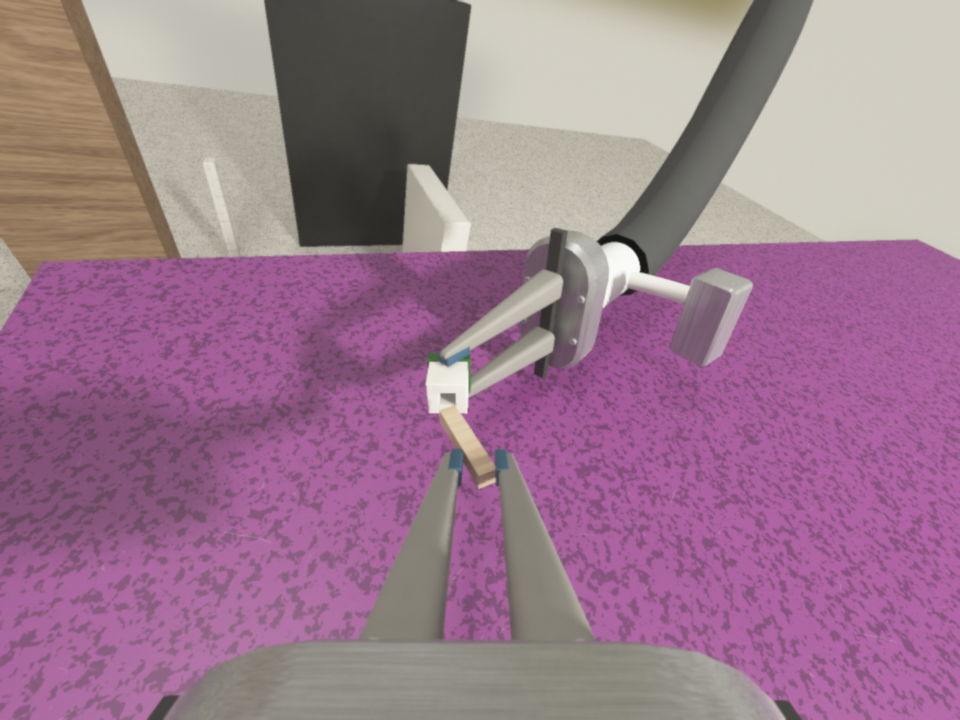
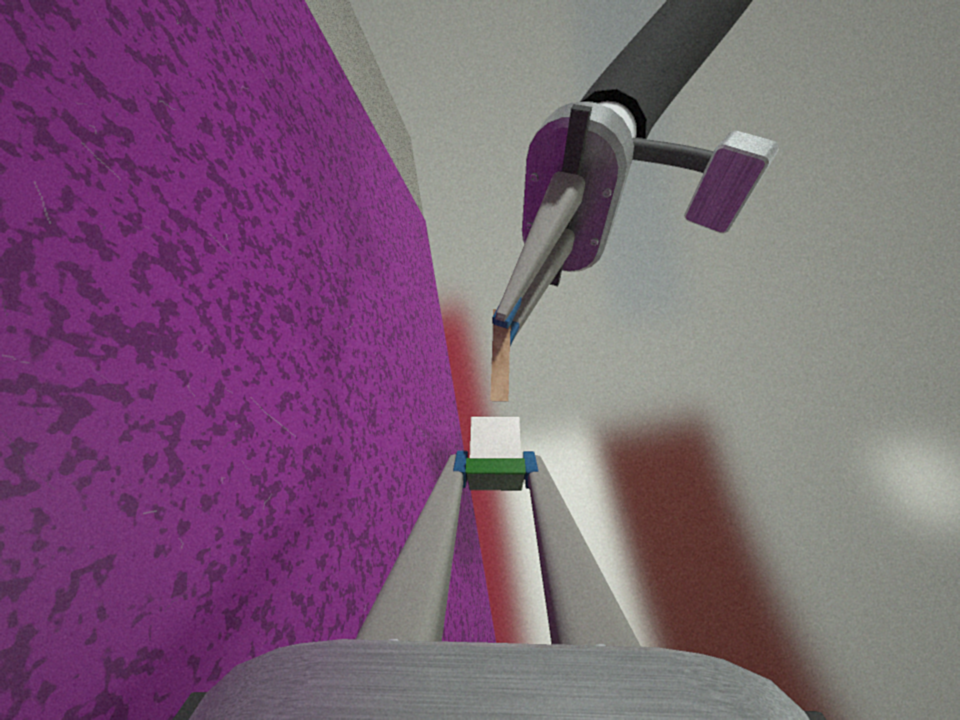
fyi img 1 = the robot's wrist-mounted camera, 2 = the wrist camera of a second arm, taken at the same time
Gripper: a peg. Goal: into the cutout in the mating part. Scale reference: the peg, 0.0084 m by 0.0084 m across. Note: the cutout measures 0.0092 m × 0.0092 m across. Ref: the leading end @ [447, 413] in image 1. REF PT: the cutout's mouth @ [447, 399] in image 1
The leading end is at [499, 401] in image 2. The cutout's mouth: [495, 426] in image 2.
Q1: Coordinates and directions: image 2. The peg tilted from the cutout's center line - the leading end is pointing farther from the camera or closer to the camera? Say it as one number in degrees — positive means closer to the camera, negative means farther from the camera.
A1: -27
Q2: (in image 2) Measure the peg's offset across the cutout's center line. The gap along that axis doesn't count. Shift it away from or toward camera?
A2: Away
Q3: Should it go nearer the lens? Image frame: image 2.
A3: No
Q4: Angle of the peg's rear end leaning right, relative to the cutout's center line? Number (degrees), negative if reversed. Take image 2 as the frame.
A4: +2
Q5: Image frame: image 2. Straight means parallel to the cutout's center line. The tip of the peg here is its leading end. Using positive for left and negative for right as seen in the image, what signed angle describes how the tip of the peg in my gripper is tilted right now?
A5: 2°
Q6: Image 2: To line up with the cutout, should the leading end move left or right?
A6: left
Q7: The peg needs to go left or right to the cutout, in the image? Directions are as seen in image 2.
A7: Left
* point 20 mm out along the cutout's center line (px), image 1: [444, 427]
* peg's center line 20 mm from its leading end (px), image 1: [464, 440]
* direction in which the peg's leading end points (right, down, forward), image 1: [-0.45, -0.52, 0.73]
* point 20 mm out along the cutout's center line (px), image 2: [495, 388]
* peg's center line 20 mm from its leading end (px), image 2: [500, 359]
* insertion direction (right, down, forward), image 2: [-0.02, 0.82, -0.57]
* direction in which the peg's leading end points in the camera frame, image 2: [-0.03, 0.99, -0.13]
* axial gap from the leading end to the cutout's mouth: 12 mm
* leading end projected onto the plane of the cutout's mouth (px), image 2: [499, 425]
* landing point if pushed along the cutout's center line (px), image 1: [449, 396]
